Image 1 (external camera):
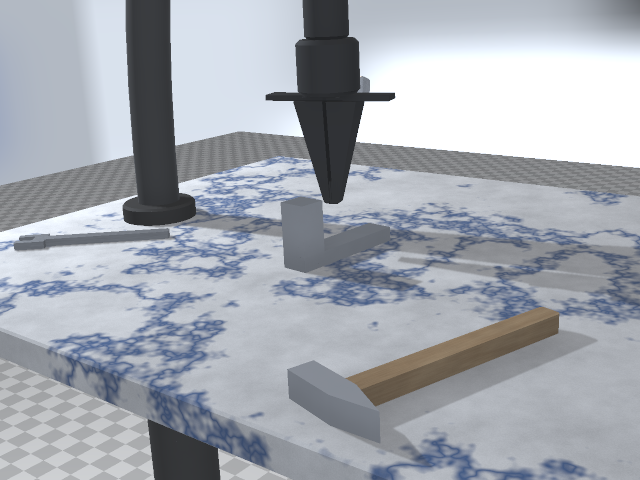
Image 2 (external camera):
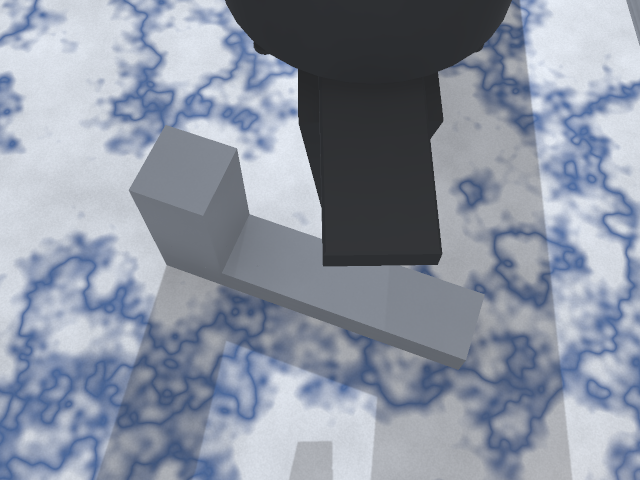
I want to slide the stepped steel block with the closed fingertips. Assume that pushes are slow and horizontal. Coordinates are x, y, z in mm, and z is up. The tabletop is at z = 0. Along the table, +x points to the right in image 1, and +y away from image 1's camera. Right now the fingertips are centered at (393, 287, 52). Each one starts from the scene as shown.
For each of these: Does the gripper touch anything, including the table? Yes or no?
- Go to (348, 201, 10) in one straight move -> Yes
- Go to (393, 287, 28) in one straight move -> No
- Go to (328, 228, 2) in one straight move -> Yes
